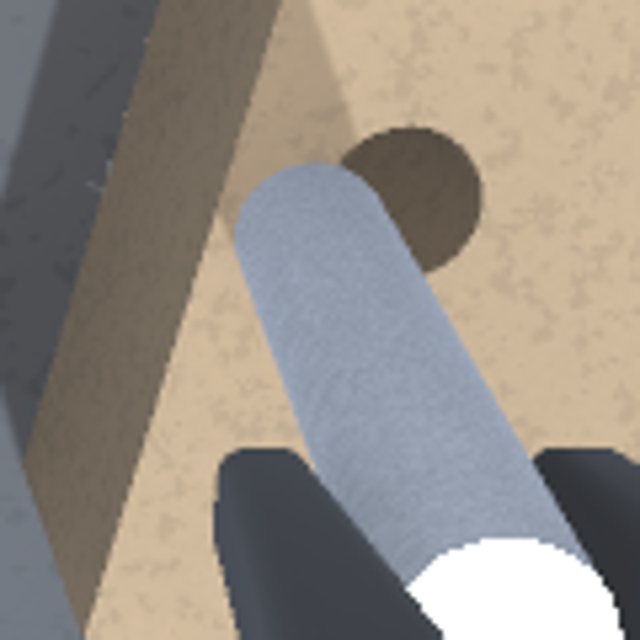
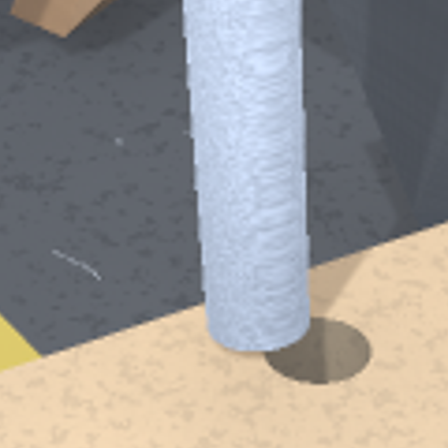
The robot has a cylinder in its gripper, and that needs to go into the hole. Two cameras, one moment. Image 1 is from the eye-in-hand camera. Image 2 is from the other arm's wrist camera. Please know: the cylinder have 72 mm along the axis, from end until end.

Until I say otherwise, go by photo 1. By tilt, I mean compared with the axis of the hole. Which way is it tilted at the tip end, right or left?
right
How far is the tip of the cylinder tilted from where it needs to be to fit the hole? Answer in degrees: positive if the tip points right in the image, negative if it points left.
+5°
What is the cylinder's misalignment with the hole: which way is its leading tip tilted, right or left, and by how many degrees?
Right, 5 degrees
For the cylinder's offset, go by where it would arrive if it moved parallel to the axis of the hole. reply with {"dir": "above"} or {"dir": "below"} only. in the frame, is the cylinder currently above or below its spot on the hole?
{"dir": "below"}
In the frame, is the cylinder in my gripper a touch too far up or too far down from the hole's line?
down
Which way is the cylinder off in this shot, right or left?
It's off to the left.
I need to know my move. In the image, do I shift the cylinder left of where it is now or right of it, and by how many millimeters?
Right of it, 6 mm
